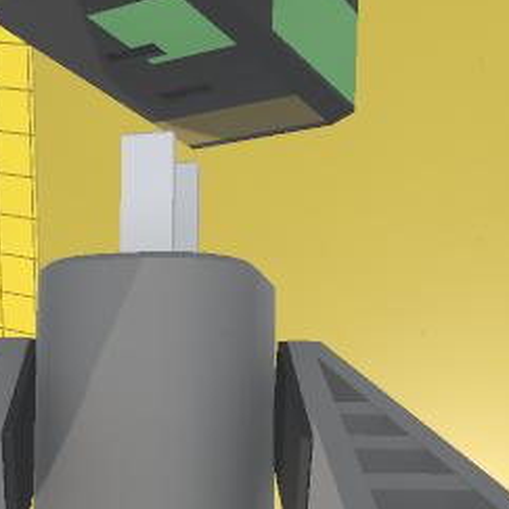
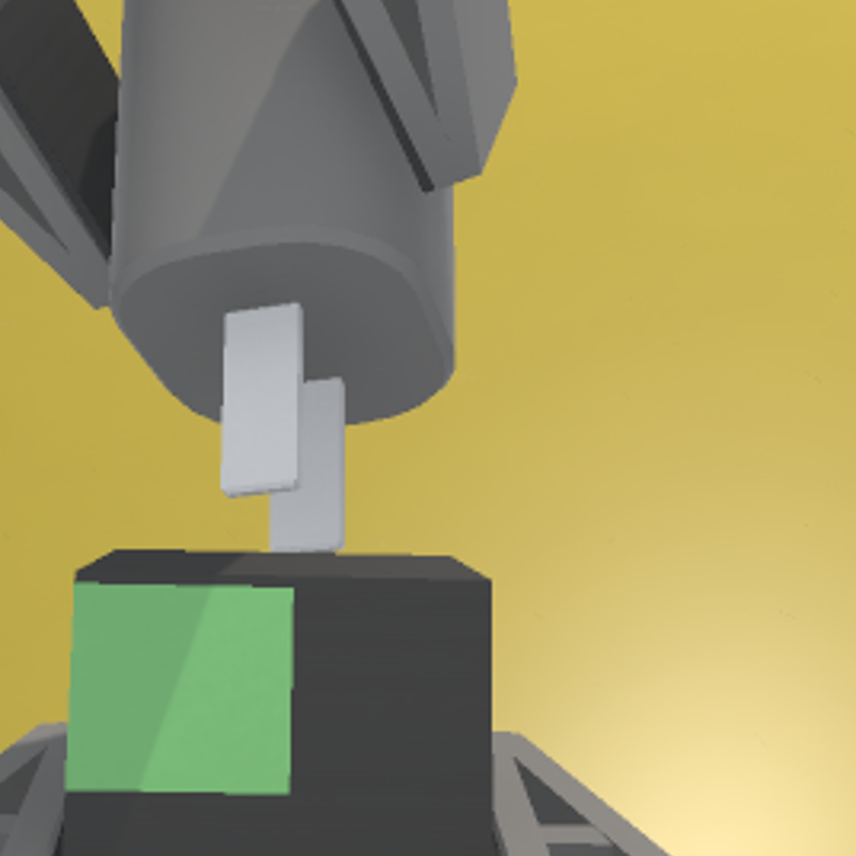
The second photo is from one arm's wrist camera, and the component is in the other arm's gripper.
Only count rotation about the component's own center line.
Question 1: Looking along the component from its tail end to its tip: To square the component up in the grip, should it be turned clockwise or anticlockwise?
Clockwise

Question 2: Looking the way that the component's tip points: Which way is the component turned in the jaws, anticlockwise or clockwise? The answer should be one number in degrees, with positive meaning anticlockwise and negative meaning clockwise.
+15

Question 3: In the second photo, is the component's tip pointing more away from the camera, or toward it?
Toward

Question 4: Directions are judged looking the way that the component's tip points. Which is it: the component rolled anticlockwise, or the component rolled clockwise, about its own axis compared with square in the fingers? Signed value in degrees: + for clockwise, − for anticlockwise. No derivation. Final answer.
-15
